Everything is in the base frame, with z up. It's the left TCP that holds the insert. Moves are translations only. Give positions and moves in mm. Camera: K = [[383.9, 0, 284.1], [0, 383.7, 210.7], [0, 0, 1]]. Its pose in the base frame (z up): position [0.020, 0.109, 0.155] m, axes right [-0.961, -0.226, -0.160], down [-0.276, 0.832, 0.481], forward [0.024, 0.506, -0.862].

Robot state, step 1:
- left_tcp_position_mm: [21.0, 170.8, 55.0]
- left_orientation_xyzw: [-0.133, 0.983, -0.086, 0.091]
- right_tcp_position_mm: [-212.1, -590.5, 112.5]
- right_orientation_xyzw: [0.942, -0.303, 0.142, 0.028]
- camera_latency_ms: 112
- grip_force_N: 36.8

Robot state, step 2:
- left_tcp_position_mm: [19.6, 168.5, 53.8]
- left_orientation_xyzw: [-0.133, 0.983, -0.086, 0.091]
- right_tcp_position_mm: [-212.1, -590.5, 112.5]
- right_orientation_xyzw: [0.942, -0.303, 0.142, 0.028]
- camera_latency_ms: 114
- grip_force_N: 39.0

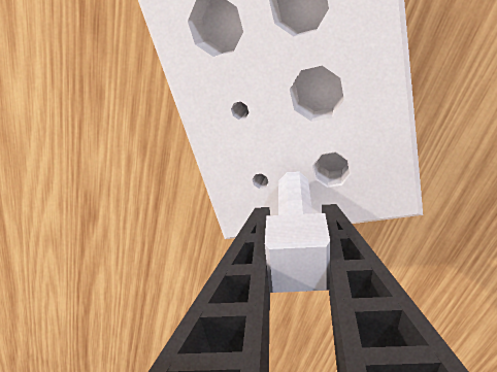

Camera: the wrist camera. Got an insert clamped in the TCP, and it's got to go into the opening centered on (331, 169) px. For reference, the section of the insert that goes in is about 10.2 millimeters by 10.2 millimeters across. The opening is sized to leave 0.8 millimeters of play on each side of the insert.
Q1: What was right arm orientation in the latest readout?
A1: [0.942, -0.303, 0.142, 0.028]
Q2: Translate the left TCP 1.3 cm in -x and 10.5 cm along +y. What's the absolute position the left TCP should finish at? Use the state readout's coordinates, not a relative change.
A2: [6.6, 273.5, 53.8]
